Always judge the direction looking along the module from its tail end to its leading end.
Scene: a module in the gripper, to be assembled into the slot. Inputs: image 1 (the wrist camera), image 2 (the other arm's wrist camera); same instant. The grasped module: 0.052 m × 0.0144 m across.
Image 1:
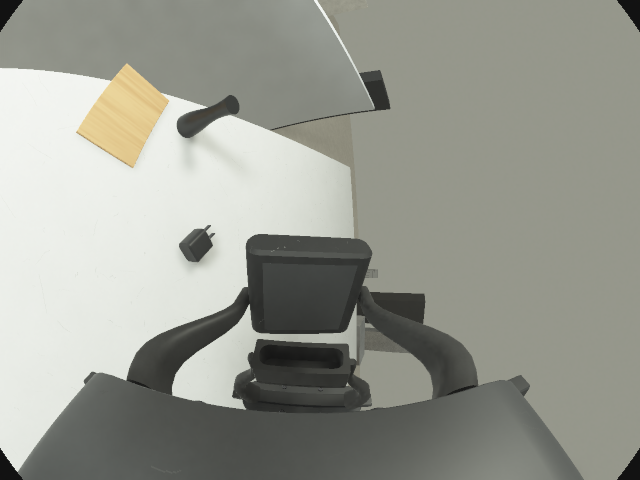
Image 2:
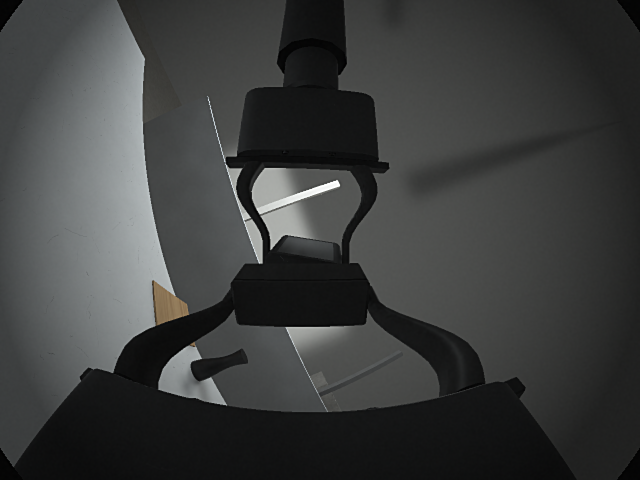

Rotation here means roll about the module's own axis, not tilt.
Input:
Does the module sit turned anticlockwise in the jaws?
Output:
Yes

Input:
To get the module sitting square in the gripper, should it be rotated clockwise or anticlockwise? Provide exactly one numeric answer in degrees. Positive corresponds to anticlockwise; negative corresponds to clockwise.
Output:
-6
